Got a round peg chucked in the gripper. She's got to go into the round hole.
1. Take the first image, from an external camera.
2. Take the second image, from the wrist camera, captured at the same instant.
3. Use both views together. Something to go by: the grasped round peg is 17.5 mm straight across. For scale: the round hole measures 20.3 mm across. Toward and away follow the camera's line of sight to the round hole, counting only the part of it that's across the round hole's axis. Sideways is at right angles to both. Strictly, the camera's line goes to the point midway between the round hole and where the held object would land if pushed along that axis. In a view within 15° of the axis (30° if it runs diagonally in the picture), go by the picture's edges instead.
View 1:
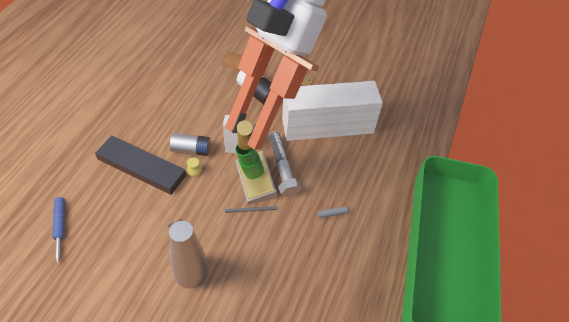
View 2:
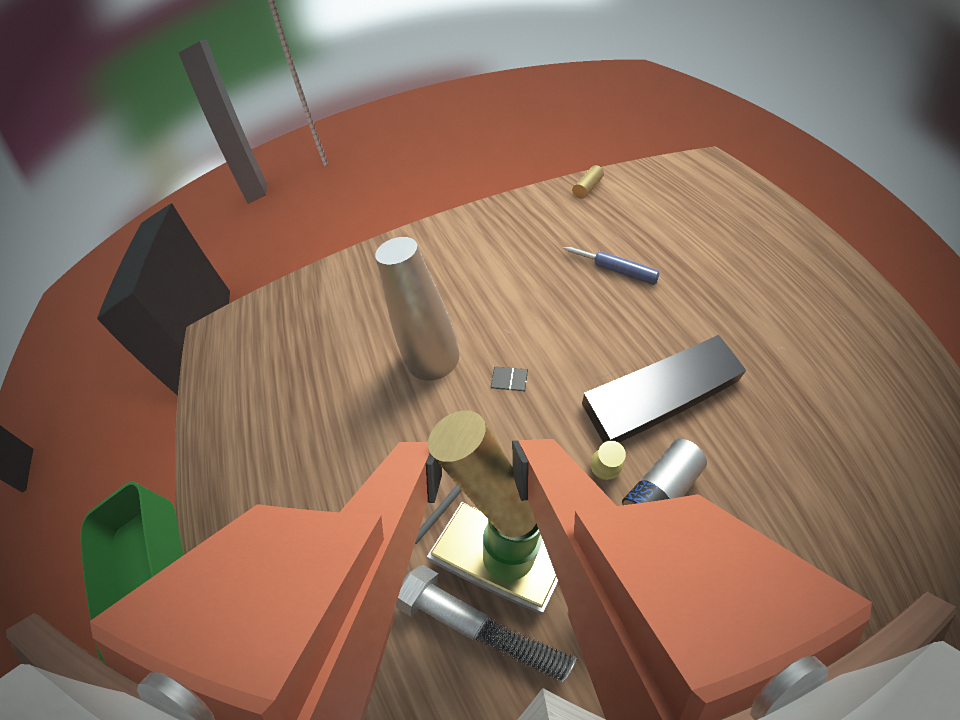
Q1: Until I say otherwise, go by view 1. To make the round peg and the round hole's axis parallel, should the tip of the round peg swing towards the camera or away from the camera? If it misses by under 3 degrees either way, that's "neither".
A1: Towards

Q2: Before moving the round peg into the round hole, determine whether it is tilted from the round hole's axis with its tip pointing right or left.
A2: Left

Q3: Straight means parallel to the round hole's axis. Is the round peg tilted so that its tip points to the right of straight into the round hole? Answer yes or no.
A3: no

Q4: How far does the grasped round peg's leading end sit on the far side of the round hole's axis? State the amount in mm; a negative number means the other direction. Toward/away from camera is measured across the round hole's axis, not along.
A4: 0.5

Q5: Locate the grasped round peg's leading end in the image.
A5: [245, 143]

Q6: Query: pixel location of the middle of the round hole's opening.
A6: [244, 147]

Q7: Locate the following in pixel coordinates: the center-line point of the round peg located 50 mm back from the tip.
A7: [244, 129]

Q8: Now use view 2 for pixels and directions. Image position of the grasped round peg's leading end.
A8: [516, 516]

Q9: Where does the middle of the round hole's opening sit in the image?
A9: [516, 517]

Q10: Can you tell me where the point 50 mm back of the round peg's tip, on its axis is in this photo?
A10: [462, 444]

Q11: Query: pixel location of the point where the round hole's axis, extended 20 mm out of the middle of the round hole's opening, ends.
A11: [520, 495]

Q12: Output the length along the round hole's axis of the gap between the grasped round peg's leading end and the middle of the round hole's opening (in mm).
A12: 7.4 mm

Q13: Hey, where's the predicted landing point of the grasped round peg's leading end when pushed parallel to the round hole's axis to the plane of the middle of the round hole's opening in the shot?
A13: [514, 523]

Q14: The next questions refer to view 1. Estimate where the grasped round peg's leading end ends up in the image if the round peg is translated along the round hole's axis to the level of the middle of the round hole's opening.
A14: [246, 146]

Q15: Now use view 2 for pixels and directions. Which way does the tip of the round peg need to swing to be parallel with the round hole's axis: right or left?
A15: Left

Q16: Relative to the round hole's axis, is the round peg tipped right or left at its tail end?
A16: Left
